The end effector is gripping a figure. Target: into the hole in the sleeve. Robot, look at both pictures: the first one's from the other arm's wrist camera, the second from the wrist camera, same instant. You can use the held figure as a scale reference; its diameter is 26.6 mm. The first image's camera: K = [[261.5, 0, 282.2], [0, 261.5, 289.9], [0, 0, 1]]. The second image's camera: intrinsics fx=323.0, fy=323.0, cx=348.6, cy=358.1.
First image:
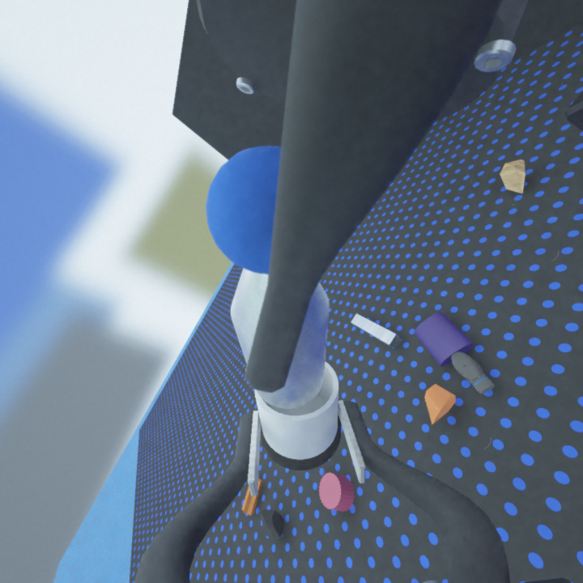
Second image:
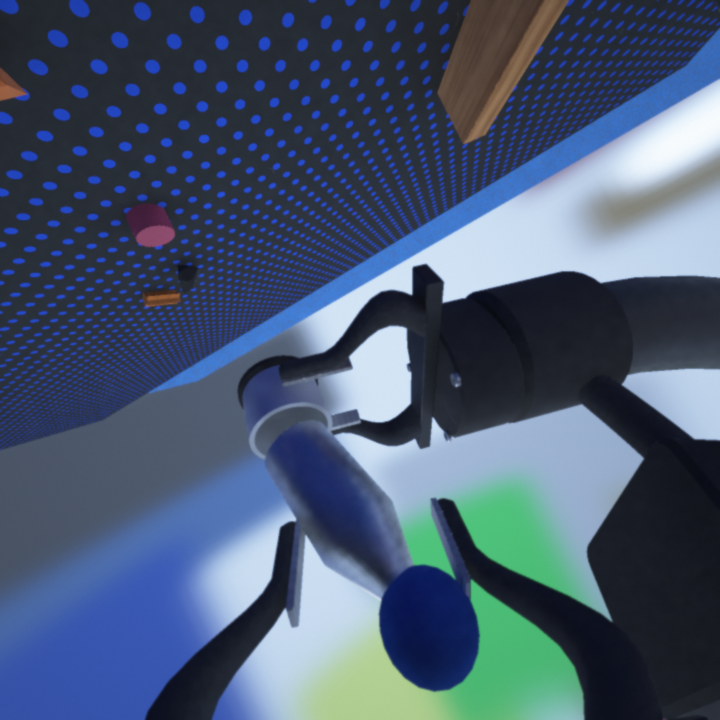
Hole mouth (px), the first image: (295, 382)
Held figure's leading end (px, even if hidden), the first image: (288, 372)
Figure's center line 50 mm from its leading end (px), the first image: (275, 272)
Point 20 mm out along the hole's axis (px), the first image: (292, 341)
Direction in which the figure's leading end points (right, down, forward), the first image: [0.07, 0.71, 0.71]
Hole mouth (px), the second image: (292, 433)
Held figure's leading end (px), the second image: (297, 448)
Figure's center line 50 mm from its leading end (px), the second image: (385, 566)
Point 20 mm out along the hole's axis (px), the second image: (306, 477)
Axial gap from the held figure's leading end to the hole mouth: 5.2 mm
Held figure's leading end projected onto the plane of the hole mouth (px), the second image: (294, 437)
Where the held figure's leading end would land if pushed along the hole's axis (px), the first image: (289, 382)

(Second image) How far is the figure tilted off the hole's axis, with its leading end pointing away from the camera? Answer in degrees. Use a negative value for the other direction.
1

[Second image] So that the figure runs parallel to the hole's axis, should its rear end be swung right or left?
Left

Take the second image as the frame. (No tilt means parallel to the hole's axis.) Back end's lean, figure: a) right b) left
a

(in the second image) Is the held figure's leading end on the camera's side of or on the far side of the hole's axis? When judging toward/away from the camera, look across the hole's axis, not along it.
Far side

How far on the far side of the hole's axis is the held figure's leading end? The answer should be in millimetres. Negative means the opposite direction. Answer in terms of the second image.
2.6

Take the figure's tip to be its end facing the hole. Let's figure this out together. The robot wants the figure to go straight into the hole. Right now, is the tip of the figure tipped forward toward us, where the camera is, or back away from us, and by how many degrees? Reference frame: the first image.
Back away from us, 16 degrees.

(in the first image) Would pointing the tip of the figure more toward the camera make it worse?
No

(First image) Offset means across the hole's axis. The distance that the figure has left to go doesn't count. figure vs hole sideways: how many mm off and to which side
2.6 mm, left

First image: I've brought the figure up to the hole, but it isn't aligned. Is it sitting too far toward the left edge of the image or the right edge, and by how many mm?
The left edge, 2.6 mm
